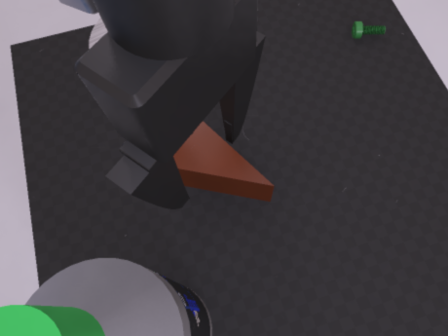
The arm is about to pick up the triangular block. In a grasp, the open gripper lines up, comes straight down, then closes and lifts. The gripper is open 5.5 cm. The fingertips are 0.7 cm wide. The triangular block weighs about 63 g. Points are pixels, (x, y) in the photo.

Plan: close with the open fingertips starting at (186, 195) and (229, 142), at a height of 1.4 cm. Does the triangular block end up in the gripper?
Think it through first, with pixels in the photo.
Way in: clear.
The fingers overlap it by 2.6 cm from their tips.
Width at the pads: 3.4 cm
Once gripped, the pads press on it about 15° from head-on.
Weight: about 63 g
Center of mass: (212, 164), 0.4 cm horizontally from the middle of where it's gripped
The pads can hold that.
Answer: Yes
